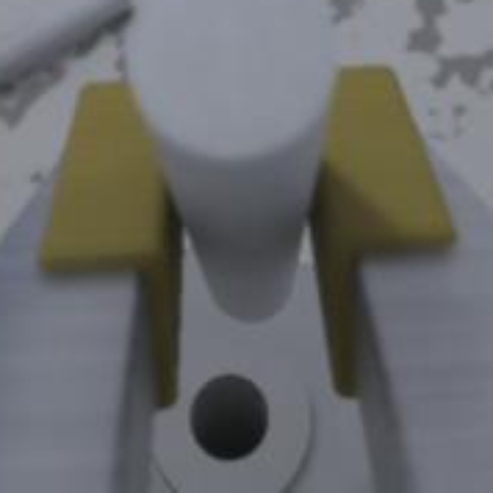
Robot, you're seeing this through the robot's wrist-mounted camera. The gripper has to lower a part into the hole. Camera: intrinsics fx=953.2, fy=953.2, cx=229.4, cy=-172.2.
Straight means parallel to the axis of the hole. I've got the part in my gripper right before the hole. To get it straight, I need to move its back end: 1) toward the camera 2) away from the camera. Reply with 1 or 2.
2

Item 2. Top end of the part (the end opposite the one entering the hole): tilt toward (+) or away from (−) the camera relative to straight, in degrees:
20.4°

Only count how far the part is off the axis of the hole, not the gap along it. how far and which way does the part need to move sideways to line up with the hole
4 mm left

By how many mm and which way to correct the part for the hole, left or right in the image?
4 mm left
